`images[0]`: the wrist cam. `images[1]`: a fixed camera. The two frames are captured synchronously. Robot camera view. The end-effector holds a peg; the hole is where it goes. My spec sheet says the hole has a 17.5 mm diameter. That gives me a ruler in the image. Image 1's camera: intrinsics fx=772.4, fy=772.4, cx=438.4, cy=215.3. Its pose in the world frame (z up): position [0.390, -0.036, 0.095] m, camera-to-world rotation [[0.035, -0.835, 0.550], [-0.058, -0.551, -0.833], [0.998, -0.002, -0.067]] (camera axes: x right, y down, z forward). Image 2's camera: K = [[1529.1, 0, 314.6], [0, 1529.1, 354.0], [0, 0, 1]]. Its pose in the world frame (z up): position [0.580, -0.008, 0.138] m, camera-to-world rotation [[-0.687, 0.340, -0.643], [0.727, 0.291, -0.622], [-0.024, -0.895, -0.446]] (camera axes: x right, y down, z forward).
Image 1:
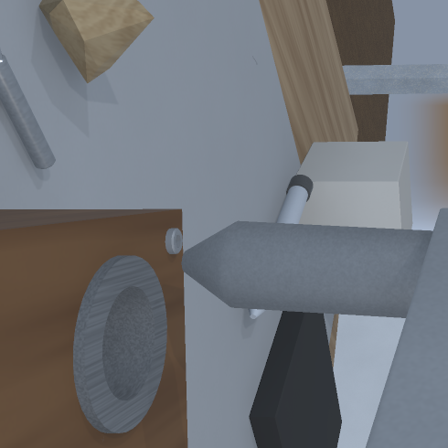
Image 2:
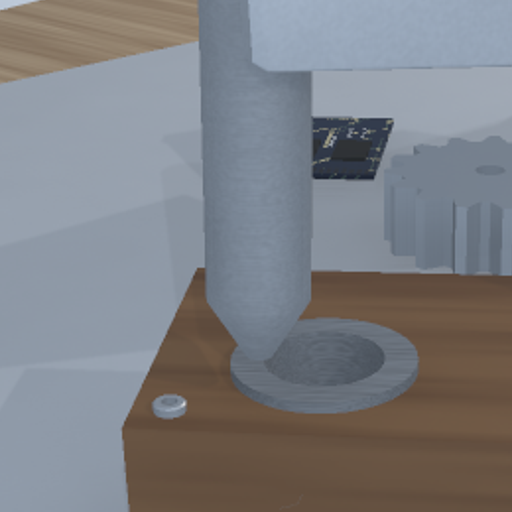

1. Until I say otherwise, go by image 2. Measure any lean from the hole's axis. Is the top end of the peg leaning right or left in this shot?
Right.

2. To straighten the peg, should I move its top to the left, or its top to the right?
Top to the left

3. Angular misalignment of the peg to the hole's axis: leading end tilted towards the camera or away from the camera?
Towards

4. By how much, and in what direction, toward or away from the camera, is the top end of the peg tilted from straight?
3° away from the camera

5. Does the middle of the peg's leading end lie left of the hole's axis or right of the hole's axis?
Left

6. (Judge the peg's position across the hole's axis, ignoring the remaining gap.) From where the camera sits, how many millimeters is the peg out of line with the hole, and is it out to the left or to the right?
9.0 mm, to the left

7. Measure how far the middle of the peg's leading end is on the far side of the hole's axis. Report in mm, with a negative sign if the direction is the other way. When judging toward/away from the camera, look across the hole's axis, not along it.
-10.6

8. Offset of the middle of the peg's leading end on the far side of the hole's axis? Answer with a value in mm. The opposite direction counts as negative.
-10.6

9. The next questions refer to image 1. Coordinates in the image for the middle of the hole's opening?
[130, 342]

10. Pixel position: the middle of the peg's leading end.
[186, 261]

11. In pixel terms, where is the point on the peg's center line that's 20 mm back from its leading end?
[306, 268]

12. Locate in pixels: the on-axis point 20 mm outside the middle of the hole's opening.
[257, 343]

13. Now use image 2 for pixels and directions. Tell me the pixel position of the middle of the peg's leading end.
[259, 354]

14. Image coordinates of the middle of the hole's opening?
[324, 358]

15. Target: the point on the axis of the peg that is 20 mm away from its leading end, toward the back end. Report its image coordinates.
[257, 214]

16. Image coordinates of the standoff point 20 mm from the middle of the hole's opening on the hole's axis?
[321, 228]

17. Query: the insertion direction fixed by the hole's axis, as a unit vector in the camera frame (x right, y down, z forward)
[0.02, 0.89, 0.45]

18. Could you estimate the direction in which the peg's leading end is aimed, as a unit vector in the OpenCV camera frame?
[0.00, 0.91, 0.40]

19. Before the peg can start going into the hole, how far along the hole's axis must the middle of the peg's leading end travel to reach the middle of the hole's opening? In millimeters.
6.1 mm

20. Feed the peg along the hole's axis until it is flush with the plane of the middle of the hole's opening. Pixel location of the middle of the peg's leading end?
[261, 394]

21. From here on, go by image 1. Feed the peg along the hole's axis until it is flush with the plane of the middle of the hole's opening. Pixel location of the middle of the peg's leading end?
[149, 261]

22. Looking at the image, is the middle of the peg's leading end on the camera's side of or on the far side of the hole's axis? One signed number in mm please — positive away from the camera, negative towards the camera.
5.3
